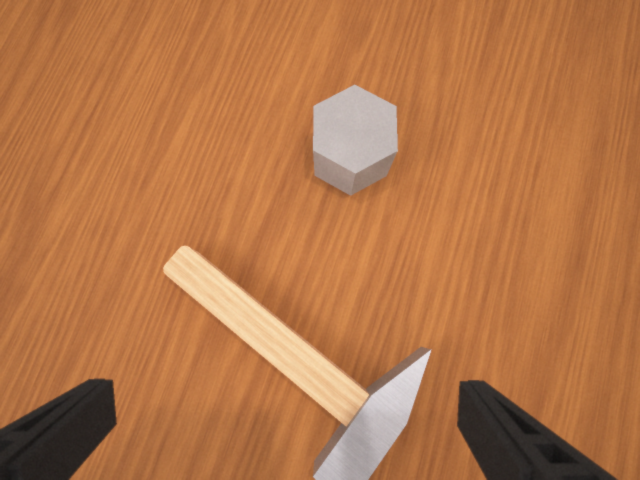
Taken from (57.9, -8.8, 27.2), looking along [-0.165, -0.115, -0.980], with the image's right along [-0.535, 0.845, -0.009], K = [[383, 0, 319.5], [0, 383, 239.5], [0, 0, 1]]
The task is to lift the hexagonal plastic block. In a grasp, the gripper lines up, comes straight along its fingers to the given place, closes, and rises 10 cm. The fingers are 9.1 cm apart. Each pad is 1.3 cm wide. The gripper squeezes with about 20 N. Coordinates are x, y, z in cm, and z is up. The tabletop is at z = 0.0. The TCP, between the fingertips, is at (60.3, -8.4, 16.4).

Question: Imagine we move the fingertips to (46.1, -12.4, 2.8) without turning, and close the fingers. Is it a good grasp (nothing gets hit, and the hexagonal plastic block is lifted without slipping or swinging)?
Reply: Yes.
